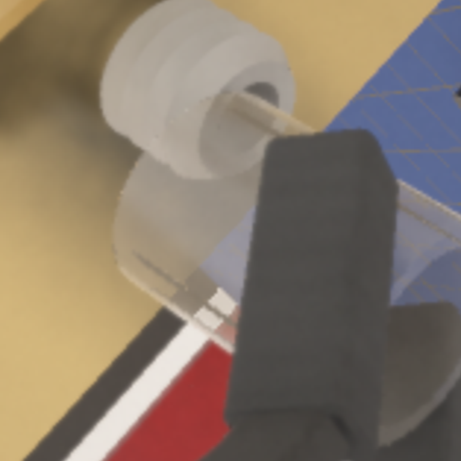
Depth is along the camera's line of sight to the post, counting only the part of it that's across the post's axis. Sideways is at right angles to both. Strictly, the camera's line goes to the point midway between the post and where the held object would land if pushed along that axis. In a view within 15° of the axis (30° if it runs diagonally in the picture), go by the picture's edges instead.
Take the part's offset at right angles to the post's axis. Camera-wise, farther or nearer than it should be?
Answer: Nearer

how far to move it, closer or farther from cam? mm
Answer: farther, 3 mm

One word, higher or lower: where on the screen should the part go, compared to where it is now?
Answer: higher

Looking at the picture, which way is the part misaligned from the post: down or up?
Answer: Down

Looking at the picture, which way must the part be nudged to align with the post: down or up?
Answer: Up
